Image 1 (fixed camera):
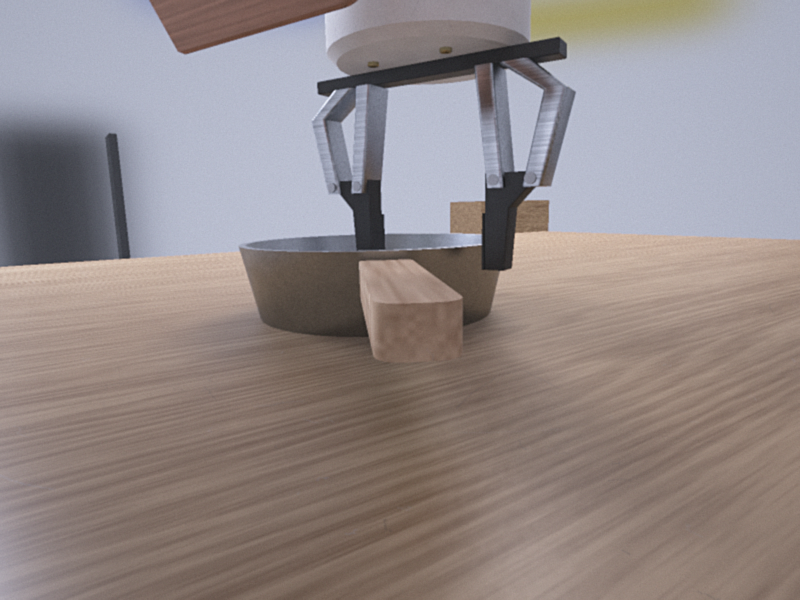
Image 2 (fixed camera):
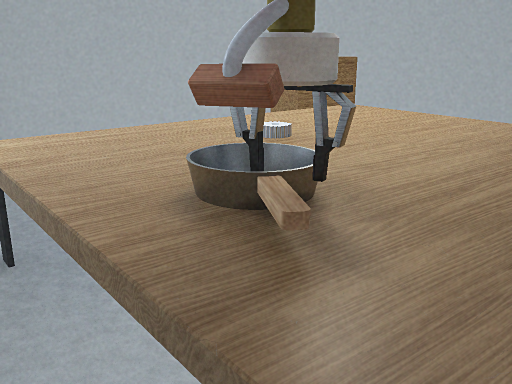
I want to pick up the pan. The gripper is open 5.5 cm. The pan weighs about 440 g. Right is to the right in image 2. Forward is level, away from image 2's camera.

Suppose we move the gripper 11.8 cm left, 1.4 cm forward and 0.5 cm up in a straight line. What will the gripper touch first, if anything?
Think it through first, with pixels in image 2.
Path of the gripper's tip: (287, 175) to (165, 166)
Height above the table: 2.9 cm to 3.5 cm
After 1.3 cm, a finger hits the pan at (302, 168).
Answer: The pan
